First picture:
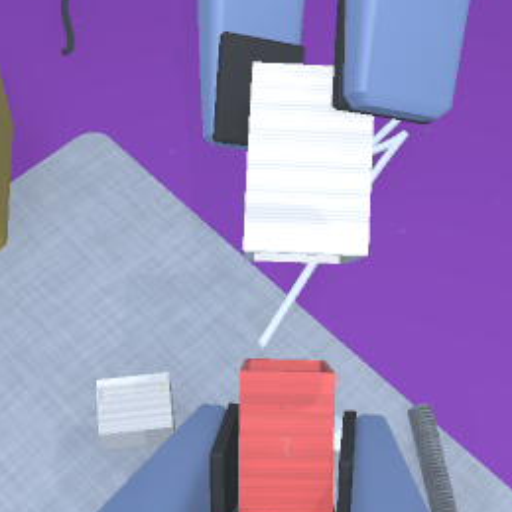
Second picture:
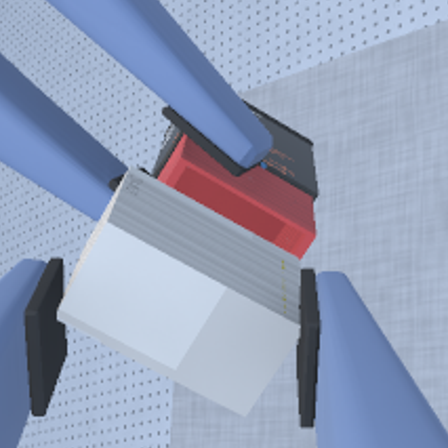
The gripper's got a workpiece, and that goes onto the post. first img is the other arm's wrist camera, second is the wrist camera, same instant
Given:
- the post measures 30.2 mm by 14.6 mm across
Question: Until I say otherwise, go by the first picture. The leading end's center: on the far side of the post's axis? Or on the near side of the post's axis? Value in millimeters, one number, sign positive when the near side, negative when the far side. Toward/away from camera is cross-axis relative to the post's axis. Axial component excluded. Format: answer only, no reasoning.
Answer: 6.2

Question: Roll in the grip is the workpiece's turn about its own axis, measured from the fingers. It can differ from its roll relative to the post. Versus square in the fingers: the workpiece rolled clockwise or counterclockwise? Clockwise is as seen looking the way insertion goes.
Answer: Clockwise
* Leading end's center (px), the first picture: [300, 258]
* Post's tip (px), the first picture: [286, 364]
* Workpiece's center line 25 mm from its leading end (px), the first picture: [307, 106]
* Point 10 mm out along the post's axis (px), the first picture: [287, 305]
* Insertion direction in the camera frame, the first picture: [-0.03, 1.00, 0.05]
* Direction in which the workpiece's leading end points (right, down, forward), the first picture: [-0.03, 1.00, 0.05]
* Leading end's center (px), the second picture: [190, 253]
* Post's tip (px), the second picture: [229, 227]
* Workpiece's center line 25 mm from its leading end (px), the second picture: [179, 315]
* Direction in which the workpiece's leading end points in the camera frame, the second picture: [-0.08, -0.33, 0.94]
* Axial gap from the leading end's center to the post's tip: 17.6 mm
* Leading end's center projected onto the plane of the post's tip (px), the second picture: [197, 218]
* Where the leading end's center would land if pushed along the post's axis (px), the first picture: [297, 367]
